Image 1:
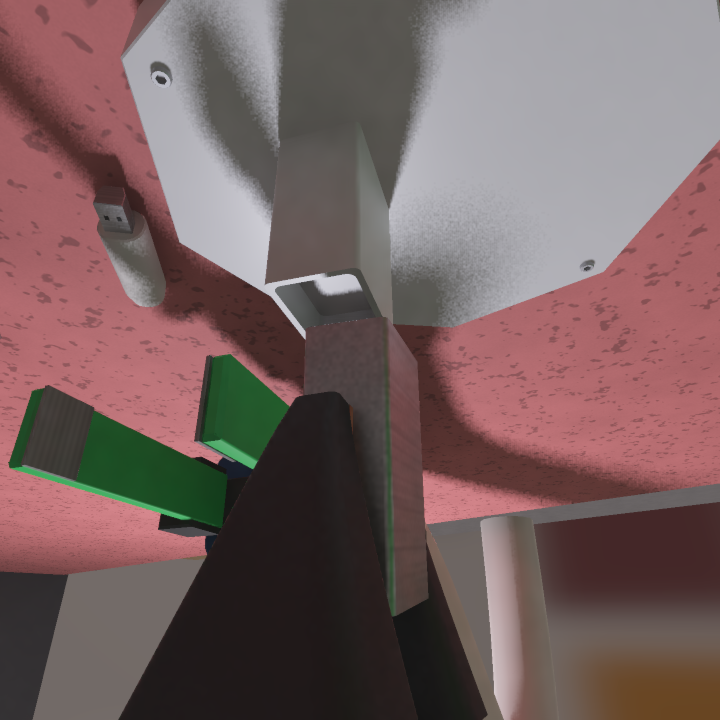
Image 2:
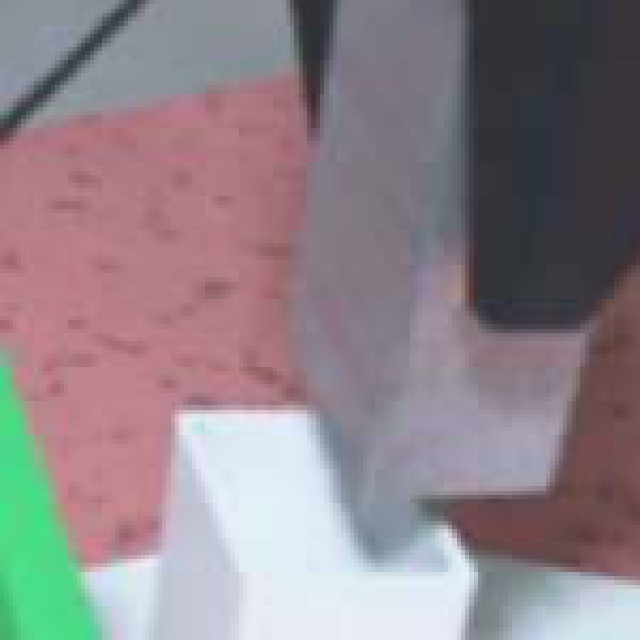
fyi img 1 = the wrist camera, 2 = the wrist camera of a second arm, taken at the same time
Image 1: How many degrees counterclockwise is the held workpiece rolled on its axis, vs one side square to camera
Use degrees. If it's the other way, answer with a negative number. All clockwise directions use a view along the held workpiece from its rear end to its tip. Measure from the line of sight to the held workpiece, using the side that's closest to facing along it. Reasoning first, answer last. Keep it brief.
Across its tip, its midline runs from (329, 351) to (404, 342)
Square to the camera, that would run from (326, 347) to (405, 346)
So it's rolled about 18° counterclockwise
So: 18

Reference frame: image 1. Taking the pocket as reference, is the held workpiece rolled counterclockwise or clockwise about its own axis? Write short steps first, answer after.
Across its tip, its midline runs from (329, 351) to (404, 342)
Matched to the pocket, that would run from (329, 351) to (405, 342)
So it's rolled about 2° counterclockwise
So: counterclockwise

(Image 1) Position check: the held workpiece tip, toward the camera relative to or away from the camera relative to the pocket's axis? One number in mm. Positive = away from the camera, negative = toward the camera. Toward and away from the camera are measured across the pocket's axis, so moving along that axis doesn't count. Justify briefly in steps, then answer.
Image 1: tip at (366, 347), pocket at (334, 316)
Image 2: tip at (411, 404), pocket at (317, 492)
Let g be the gap along the axis, d the offset away from image 1's camera, and s the offset to the right in image 1
s ≈ 6.5 mm
In image 1 it looks 5.8 mm out along the axis: 0.85 g + 0.53 d - 0.02 s = 5.8
In image 2 it looks 8.7 mm out along the axis: 0.87 g - 0.49 d + 0.01 s = 8.7
Solving: g = 8.5 mm, d = -2.5 mm
So: -2.5

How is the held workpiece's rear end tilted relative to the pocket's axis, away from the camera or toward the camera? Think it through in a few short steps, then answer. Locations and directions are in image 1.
Tip at (366, 347)
30 mm back along its center line: (367, 503)
If it were straight, that would be at (367, 500)
The difference has a component of 4.6 px away from the camera
At about 1.19 px/mm, that's 4.6 / 1.19 = 3.9 mm
Its rear end leans asin(3.9 / 30) = 7° that way, so its tip points toward the camera
So: away

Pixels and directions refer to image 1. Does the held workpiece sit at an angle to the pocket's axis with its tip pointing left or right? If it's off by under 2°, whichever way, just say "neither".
neither
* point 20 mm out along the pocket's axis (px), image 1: (332, 404)
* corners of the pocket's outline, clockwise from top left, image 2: (192, 420), (369, 418), (458, 573), (259, 575)
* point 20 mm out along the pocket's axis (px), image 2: (352, 284)
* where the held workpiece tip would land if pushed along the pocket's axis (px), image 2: (395, 490)
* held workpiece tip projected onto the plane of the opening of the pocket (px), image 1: (365, 310)
